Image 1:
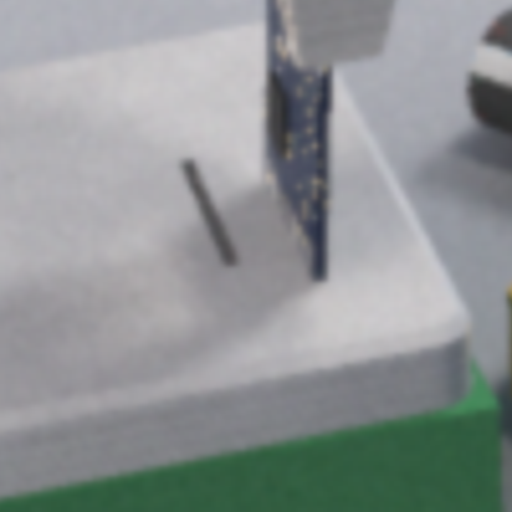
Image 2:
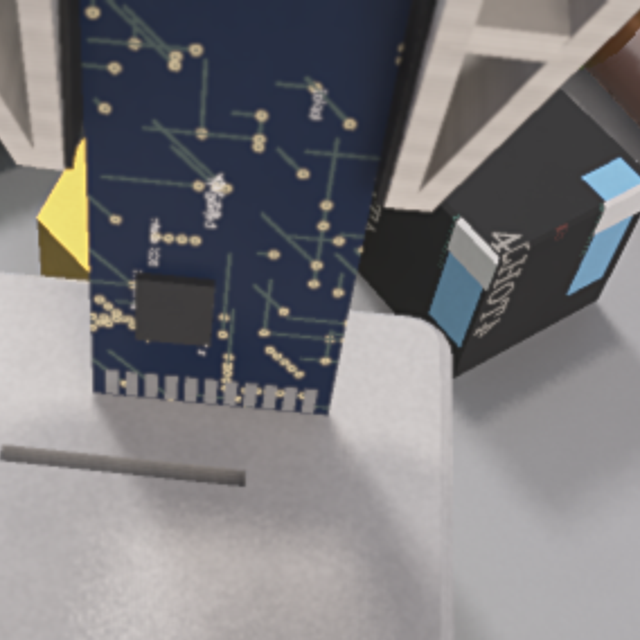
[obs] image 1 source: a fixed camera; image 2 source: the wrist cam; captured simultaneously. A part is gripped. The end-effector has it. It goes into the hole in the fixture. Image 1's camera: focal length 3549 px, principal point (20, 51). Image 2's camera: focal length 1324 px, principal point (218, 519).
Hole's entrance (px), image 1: (209, 211)
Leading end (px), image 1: (294, 229)
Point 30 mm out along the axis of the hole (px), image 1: (190, 0)
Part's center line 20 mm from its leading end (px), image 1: (297, 85)
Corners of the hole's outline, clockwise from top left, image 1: (178, 161), (193, 158), (241, 264), (225, 267)
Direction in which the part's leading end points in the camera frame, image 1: [0.02, 0.88, 0.48]
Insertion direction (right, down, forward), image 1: [0.10, 0.85, 0.51]
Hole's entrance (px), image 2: (123, 465)
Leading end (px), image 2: (211, 399)
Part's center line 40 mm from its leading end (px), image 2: (238, 70)
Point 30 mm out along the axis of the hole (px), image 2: (126, 268)
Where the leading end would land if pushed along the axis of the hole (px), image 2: (210, 402)
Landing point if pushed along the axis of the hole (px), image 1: (294, 233)

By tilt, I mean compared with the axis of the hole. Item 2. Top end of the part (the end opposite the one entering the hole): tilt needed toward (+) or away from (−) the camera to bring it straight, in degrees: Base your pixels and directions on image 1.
2°

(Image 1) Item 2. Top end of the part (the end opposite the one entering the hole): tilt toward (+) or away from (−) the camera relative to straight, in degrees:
-2°

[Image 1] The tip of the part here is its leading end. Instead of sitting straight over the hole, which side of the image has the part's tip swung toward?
Left

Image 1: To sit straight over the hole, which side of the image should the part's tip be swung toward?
Right

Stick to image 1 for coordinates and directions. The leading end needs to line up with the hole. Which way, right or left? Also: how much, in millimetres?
Left, 10.2 mm

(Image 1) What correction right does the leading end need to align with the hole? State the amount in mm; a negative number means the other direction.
-10.2

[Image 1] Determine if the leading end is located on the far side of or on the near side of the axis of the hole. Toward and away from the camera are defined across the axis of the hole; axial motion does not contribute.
Near side
